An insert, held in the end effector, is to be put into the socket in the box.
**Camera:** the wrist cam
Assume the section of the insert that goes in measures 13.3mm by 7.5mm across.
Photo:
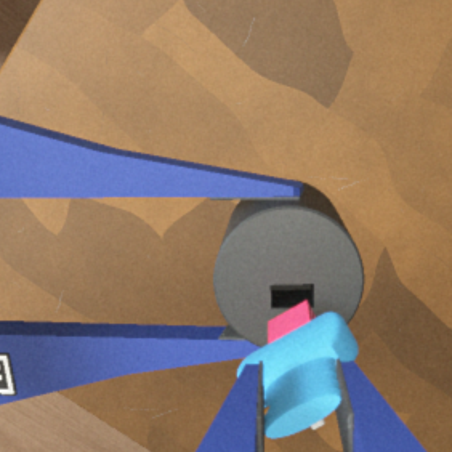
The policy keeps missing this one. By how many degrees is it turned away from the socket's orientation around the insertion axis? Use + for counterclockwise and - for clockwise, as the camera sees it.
29°
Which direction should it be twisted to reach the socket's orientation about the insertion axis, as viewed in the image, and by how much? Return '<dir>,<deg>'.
clockwise,29
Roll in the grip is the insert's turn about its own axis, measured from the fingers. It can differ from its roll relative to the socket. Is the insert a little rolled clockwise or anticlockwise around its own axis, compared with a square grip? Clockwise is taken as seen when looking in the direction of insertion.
Anticlockwise
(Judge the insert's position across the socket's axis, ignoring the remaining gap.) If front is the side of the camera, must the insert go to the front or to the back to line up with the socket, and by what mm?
To the front, 6 mm.
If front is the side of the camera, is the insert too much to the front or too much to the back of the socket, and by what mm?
Too much to the back, 6 mm.
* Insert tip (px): (293, 320)
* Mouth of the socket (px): (292, 296)
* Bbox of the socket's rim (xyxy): [270, 283, 314, 308]
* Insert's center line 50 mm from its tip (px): (300, 389)
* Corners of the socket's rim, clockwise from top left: (270, 284), (314, 283), (314, 307), (271, 308)
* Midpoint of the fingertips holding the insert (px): (299, 386)
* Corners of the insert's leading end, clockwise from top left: (269, 320), (305, 300), (317, 320), (281, 339)
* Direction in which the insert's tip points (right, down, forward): [-0.01, -0.37, 0.93]
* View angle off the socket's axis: 17°
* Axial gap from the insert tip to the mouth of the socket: 4 mm
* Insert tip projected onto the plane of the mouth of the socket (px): (293, 316)
